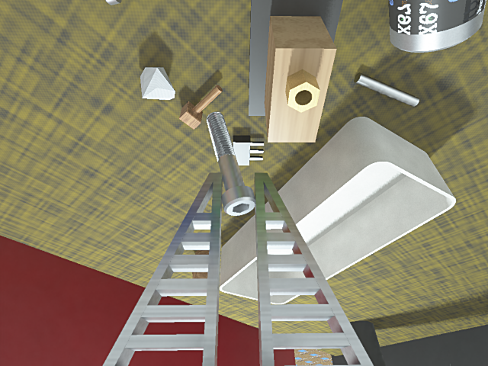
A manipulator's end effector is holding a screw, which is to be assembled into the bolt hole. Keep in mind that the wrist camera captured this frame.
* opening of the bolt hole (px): (303, 97)
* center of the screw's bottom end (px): (215, 117)
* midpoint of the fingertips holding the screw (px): (238, 177)
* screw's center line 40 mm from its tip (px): (235, 189)
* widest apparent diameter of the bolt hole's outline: 18 px
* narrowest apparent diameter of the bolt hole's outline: 15 px
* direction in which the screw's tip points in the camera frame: [-0.25, -0.81, 0.54]
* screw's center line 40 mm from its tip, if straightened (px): (208, 181)
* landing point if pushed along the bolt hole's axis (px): (217, 98)
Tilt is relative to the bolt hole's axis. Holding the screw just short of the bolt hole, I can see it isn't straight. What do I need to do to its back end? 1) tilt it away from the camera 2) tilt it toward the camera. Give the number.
2
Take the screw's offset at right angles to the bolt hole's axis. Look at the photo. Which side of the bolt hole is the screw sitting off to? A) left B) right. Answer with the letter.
A
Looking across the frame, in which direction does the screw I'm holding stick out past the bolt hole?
To the left.
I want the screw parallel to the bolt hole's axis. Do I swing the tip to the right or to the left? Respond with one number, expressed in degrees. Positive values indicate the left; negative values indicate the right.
-13.2
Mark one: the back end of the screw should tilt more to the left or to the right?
left
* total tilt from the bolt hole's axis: 17.1 deg
